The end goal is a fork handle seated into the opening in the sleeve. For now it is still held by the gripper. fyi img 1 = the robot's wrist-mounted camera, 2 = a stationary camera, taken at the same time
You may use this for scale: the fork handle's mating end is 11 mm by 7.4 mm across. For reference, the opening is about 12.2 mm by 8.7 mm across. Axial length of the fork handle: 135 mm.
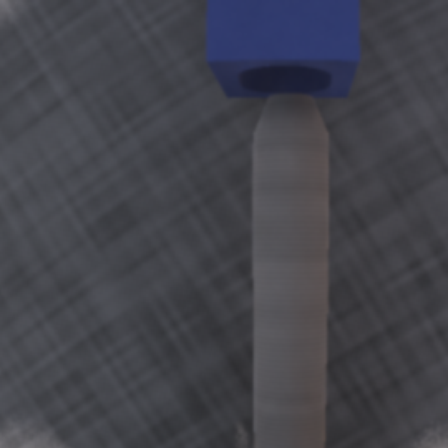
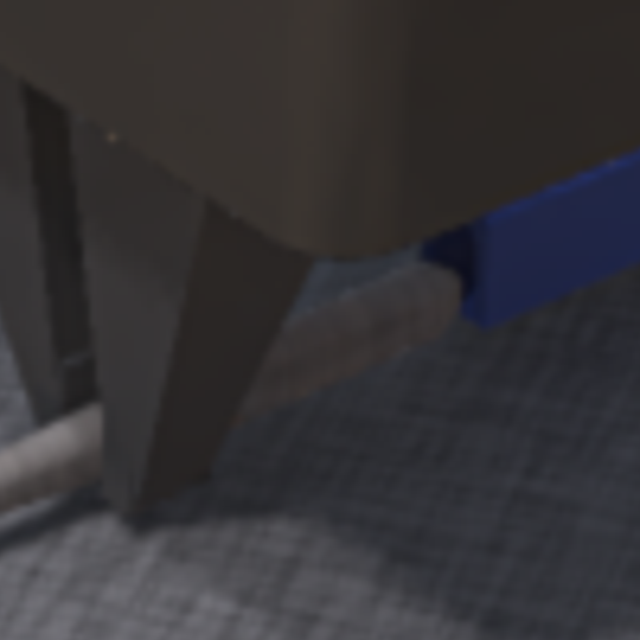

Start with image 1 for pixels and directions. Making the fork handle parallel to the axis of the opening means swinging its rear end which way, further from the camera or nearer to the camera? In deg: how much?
0.0°
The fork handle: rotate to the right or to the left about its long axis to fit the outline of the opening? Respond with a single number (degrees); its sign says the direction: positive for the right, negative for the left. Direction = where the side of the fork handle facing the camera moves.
-3.1
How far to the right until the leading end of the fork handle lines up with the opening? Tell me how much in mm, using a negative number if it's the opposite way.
-0.5
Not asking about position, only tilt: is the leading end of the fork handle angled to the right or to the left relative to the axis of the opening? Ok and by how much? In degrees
0.0°
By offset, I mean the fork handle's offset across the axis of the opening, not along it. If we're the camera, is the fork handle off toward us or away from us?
away from us
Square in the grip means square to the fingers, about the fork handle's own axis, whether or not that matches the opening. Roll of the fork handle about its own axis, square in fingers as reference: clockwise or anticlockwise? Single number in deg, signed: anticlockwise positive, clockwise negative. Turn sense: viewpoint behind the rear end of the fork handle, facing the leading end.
-2.1
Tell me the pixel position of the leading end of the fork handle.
[290, 99]
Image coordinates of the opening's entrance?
[285, 80]
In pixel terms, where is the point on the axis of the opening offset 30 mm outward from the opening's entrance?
[284, 388]
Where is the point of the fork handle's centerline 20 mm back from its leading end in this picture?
[289, 292]
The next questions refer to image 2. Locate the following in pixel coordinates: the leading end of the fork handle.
[449, 291]
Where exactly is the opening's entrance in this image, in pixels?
[454, 256]
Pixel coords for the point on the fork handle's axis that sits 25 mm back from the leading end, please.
[302, 354]
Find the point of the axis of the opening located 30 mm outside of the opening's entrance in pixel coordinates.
[277, 331]
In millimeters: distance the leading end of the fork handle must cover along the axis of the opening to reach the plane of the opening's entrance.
1.0 mm
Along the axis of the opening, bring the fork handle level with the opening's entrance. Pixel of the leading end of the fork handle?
[454, 288]
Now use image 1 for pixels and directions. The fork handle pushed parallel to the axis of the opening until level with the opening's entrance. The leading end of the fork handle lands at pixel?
[290, 90]
